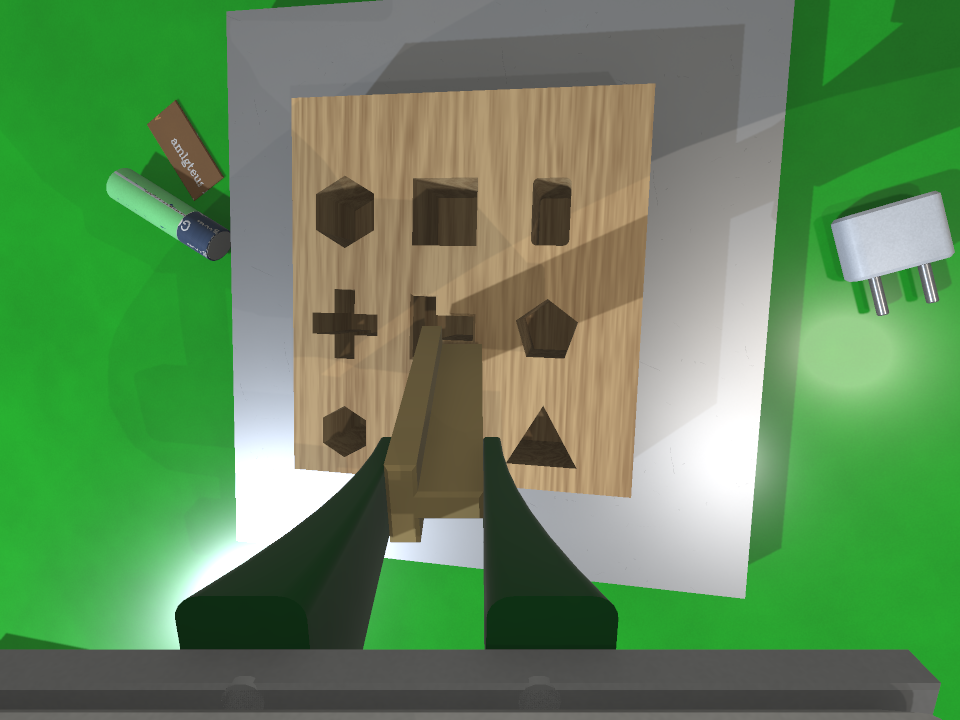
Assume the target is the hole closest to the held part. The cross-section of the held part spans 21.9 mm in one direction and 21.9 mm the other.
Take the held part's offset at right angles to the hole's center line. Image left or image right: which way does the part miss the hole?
Image right
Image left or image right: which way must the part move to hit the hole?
Image left
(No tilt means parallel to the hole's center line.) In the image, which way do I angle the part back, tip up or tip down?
Tip down
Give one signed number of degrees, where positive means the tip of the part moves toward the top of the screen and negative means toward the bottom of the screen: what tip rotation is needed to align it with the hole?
-18
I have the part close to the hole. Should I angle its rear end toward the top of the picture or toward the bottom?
Top
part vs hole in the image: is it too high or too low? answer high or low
low
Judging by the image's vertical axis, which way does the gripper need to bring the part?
Up
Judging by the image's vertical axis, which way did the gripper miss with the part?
Down
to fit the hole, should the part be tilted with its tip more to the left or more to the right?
right
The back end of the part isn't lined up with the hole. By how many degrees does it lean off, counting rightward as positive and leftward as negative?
+10°
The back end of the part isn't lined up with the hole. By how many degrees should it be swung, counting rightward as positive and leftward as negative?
-10°
